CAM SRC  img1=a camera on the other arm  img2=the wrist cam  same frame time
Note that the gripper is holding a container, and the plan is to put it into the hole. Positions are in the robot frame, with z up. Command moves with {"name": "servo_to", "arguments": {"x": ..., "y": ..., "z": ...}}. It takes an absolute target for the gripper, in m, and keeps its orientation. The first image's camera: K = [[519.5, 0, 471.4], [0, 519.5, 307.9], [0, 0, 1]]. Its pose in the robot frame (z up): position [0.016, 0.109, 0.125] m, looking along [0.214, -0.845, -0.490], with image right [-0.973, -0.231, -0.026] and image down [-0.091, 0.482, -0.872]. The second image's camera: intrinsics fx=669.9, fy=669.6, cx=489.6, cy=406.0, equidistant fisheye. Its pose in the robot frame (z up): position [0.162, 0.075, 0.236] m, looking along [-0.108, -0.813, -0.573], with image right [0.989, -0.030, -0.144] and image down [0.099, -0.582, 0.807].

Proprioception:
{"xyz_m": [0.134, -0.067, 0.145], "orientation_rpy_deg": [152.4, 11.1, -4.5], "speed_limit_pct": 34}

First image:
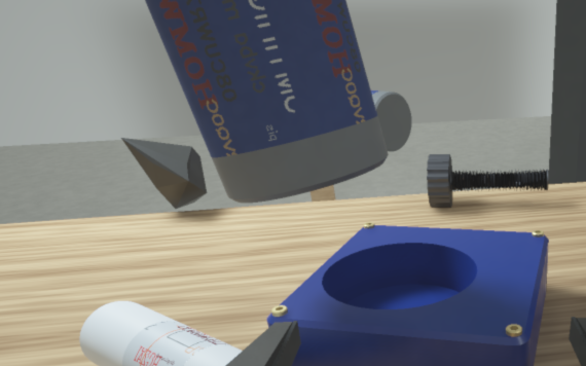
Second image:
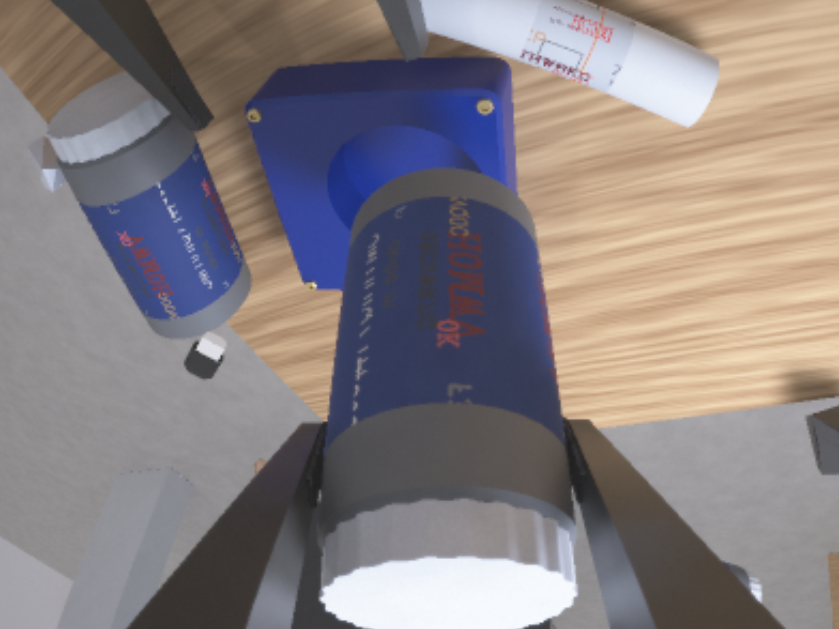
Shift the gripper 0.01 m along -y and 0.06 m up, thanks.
{"name": "servo_to", "arguments": {"x": 0.134, "y": -0.077, "z": 0.205}}
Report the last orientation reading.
[152.4, 11.1, -4.5]
